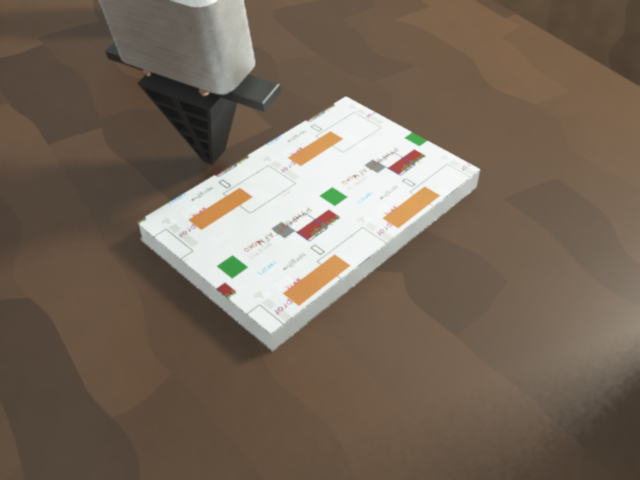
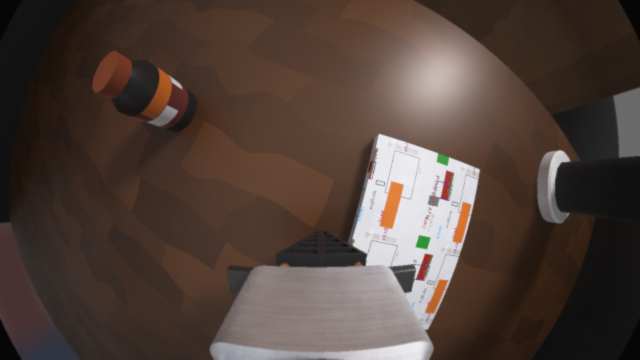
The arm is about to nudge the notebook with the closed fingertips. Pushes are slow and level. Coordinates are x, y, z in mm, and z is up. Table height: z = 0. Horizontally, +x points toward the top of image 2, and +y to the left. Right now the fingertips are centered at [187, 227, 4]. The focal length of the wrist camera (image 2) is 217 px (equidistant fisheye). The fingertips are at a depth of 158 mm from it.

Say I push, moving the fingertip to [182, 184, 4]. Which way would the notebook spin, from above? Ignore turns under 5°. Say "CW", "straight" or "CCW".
straight

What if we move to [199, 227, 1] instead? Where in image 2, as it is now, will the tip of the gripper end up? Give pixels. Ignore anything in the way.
[321, 220]
